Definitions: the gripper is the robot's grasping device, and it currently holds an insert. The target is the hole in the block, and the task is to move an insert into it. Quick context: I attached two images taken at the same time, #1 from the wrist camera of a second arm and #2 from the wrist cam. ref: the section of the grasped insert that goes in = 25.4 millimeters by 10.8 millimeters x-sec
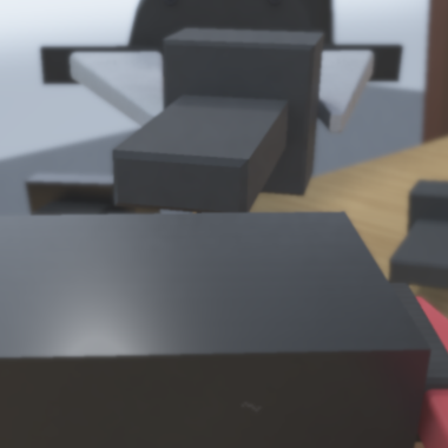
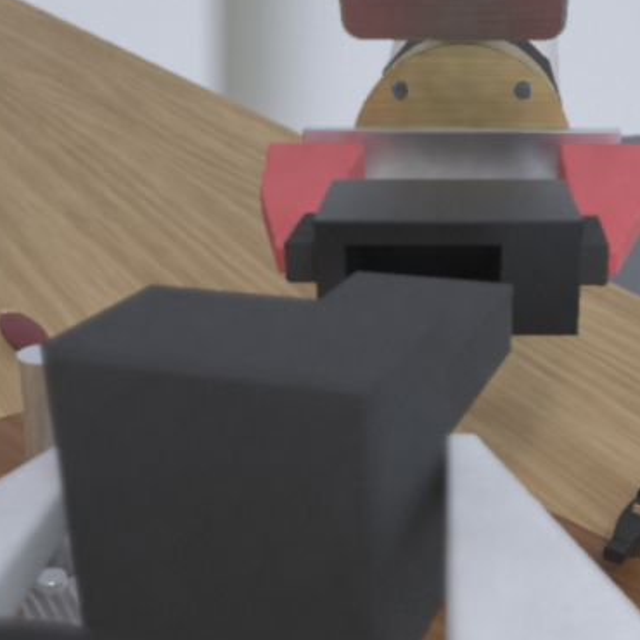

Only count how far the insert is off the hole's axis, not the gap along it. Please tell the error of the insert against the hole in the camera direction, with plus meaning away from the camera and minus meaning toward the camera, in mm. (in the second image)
-5.1 mm
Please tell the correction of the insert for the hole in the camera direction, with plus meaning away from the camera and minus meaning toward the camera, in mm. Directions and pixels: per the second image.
+5.1 mm
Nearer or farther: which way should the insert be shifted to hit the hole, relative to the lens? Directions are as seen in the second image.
Farther
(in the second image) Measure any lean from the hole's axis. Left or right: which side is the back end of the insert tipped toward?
Left
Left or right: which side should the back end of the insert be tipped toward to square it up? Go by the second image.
Right
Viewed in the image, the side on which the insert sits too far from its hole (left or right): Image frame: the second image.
Right
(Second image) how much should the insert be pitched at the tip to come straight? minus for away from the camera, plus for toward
-2°
